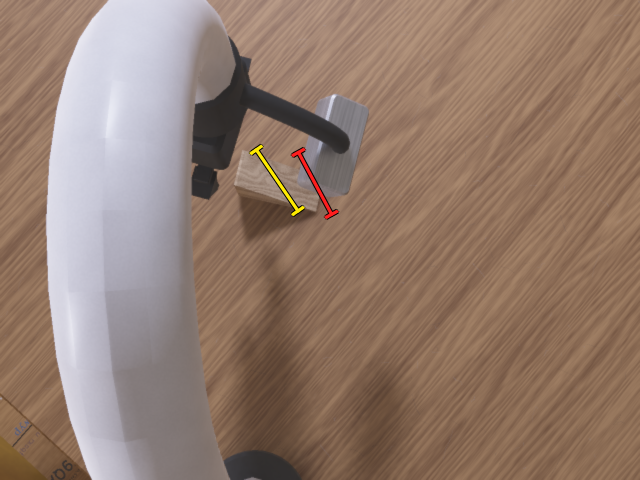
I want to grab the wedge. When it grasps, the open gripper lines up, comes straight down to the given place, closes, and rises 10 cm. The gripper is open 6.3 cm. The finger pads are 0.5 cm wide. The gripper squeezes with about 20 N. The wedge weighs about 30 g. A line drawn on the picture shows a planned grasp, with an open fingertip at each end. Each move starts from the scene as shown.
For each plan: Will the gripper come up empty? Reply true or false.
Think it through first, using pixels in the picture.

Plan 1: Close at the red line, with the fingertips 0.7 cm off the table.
Open fingertips: (298, 152) and (331, 214)
Way in: clear.
The fingers overlap it by 0.4 cm from their tips.
They meet a corner or a slope.
That's too steep for friction to hold.
Answer: true

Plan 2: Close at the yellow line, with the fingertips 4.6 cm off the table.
Open fingertips: (256, 149) and (297, 210)
Way in: clear.
Between the pads: nothing. They close 0.9 cm short of it.
Answer: true
